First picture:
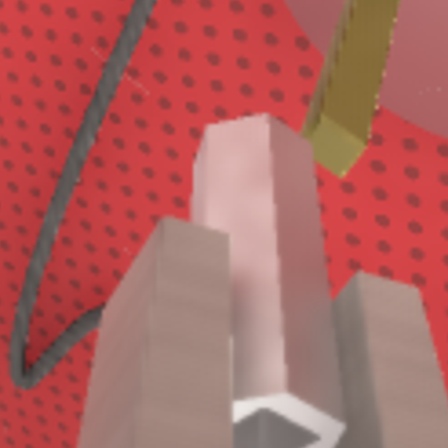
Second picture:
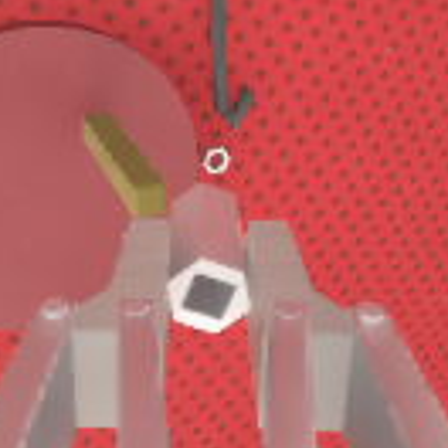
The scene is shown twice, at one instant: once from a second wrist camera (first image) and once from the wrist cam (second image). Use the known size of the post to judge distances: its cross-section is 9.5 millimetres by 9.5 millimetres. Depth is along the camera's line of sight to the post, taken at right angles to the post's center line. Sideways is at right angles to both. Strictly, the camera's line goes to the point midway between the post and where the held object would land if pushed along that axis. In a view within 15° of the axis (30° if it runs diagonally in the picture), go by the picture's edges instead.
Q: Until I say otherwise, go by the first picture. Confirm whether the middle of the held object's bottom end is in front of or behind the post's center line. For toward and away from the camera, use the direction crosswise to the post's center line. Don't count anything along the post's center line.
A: in front

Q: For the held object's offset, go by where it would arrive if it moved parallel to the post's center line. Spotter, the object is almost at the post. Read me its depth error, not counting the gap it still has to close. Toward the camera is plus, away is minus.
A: +3.0 mm

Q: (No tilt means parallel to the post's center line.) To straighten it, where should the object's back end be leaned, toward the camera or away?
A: It should be leaned toward the camera.

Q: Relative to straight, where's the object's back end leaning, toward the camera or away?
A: It's leaning away from the camera.

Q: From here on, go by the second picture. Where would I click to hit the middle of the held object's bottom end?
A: (206, 213)

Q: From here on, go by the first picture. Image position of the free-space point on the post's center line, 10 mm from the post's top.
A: (315, 197)

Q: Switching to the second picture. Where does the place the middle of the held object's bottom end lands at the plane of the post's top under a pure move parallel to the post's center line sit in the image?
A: (191, 196)

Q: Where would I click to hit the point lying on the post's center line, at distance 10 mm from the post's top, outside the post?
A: (163, 218)

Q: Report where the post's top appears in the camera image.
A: (151, 201)

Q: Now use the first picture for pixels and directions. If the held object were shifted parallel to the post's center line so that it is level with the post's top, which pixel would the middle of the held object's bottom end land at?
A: (270, 106)

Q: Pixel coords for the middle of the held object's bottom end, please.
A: (251, 153)

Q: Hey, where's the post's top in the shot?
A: (329, 150)

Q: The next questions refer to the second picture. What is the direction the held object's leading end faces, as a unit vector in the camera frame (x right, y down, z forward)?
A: [0.00, -0.35, 0.94]

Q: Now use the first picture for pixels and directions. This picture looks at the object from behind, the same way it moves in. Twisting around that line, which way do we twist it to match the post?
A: Counterclockwise.

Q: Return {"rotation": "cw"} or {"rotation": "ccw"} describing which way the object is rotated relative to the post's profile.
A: {"rotation": "cw"}

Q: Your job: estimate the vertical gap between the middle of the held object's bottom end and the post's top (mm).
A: 10.6 mm

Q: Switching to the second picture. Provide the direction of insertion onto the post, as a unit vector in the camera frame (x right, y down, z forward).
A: [-0.37, -0.32, 0.88]

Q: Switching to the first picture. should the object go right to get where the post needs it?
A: yes

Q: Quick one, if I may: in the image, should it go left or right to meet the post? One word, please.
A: right

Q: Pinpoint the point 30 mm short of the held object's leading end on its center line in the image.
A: (261, 371)

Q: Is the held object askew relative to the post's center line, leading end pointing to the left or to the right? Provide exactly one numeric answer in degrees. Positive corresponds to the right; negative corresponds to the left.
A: -21

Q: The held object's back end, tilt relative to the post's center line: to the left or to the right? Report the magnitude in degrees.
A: right, 21 degrees

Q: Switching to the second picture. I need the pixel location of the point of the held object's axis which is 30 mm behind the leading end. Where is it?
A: (208, 279)

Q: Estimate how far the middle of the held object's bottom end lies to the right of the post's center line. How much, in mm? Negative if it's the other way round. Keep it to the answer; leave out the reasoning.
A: 9.7

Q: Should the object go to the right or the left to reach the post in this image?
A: The left
